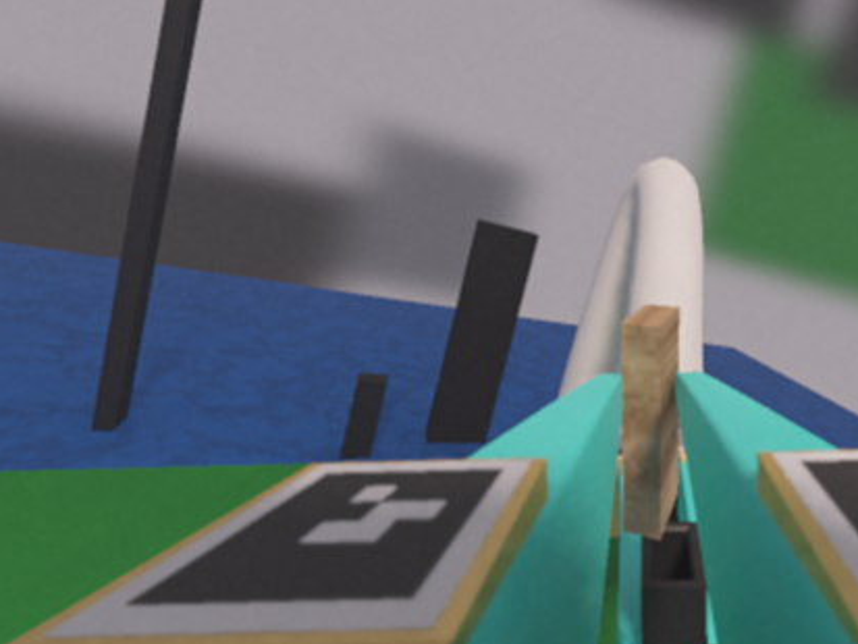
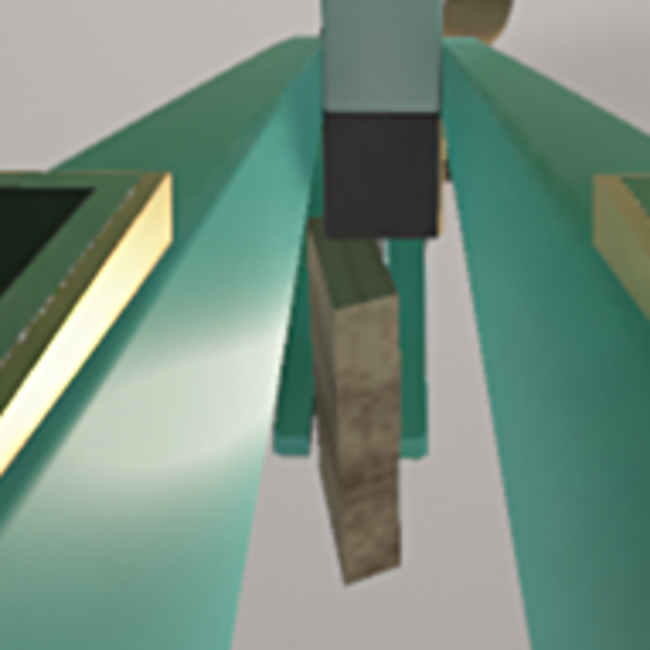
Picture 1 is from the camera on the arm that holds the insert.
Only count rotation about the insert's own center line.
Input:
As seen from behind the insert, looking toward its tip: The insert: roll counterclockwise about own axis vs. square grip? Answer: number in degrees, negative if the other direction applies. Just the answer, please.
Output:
-17
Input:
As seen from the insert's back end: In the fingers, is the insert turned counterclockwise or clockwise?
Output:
Clockwise
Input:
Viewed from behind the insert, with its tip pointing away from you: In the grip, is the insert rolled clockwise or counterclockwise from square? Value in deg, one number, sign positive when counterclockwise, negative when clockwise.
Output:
-17
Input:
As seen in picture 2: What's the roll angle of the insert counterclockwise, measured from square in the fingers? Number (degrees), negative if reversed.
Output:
17
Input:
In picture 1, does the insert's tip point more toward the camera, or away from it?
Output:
Away
